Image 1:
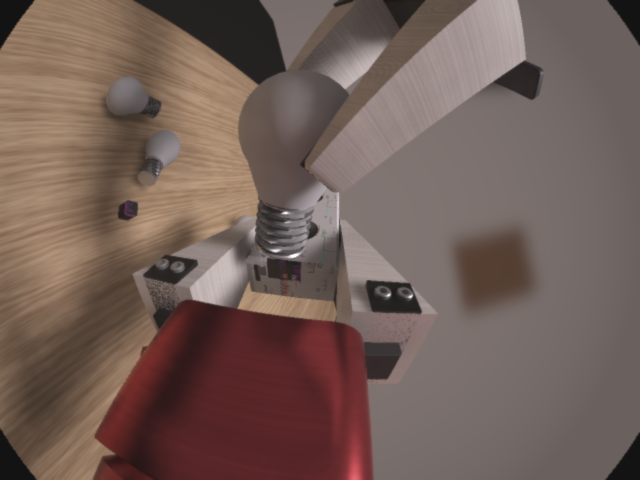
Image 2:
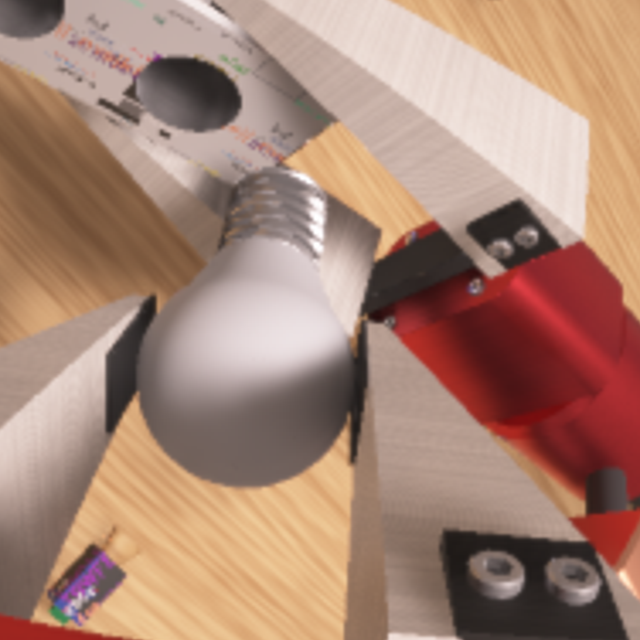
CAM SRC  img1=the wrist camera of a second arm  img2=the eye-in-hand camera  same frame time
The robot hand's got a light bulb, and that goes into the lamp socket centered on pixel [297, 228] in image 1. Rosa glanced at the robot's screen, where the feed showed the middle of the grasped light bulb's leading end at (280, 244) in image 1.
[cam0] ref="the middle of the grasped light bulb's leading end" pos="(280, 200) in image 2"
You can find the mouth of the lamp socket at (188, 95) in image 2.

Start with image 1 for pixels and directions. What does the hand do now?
Tilt the light bulb's back end 8° left and 3° toward the camera, pivoting on its leading end. Shift the light bulb 0.010 m right and 0.033 m away from the camera. Then guide it straight in.
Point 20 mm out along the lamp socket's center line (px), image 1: (298, 200)
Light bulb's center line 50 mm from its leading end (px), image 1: (296, 142)
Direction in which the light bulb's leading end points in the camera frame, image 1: [-0.21, 0.83, 0.51]
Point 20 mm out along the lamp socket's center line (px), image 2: (168, 155)
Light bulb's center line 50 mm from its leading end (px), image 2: (249, 357)
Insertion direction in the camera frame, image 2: [0.15, -0.90, 0.40]
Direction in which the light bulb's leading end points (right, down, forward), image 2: [0.12, -0.84, 0.53]
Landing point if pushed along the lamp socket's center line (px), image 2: (287, 166)
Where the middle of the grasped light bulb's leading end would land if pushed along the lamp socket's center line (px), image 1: (280, 262)
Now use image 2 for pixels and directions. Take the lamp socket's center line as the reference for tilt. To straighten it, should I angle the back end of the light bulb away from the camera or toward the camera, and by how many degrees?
Away from the camera, 8 degrees
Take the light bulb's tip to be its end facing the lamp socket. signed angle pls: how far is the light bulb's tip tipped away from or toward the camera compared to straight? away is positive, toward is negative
+8°
